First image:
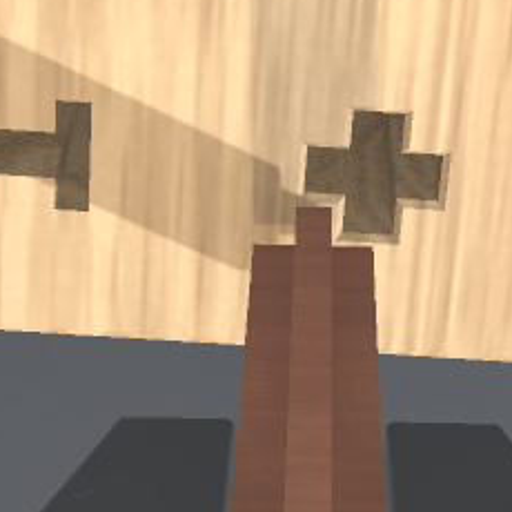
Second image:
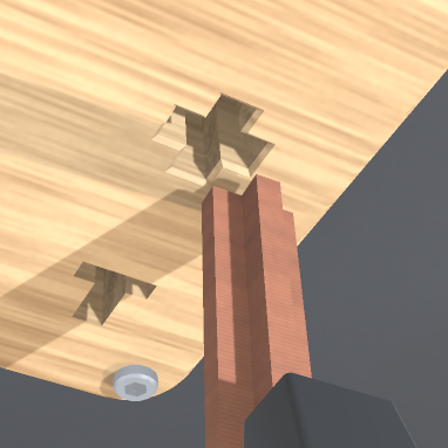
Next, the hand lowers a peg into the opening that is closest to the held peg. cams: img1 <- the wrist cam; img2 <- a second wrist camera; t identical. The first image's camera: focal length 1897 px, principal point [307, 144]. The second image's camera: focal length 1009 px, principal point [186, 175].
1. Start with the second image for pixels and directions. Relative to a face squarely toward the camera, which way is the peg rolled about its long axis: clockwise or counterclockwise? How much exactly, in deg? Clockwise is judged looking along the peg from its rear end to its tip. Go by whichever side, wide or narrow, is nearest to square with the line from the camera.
Clockwise, 30 deg

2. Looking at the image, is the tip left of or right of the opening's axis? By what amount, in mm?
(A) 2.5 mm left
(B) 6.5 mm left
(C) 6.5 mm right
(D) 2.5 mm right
D

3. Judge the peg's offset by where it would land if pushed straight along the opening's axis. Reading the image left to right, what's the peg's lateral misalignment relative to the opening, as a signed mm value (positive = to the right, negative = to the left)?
+2.5 mm

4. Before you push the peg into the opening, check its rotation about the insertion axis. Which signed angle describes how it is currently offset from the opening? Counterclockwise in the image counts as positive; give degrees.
+3°

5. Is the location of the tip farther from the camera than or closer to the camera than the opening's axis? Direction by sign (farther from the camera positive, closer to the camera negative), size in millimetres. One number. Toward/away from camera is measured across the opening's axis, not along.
6.0

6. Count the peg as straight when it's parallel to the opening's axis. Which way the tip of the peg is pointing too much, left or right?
It points too much to the right.

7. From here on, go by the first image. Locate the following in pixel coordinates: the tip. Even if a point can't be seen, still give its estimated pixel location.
[312, 258]

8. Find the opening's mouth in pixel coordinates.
[373, 176]

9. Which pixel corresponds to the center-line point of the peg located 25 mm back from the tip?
[308, 463]

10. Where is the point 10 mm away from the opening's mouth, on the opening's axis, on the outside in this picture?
[379, 246]

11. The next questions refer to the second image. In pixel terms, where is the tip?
[247, 204]

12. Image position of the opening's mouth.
[213, 141]

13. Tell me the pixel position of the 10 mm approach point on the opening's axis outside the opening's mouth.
[219, 221]

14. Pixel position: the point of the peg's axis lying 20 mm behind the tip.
[259, 387]

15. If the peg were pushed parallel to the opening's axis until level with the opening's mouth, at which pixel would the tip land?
[245, 189]

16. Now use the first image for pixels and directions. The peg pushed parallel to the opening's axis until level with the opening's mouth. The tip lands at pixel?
[312, 244]

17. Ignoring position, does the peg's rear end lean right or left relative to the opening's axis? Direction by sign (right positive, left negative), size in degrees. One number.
-1
